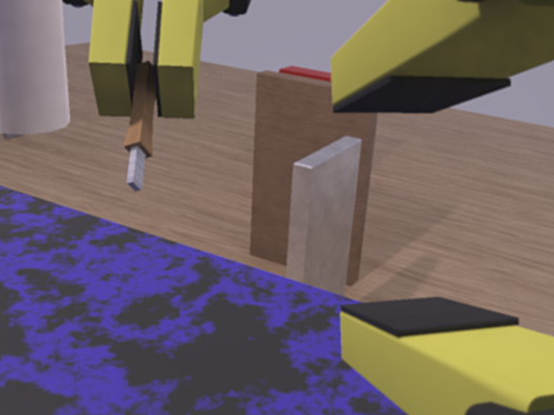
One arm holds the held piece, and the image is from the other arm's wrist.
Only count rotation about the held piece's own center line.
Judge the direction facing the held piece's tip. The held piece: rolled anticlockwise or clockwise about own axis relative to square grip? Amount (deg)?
Anticlockwise, 27°
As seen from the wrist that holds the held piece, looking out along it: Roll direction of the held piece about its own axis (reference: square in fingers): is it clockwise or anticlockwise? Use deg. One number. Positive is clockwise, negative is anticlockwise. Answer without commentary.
+27
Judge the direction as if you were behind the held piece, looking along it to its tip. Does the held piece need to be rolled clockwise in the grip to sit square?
No
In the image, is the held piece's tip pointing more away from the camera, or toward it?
Toward
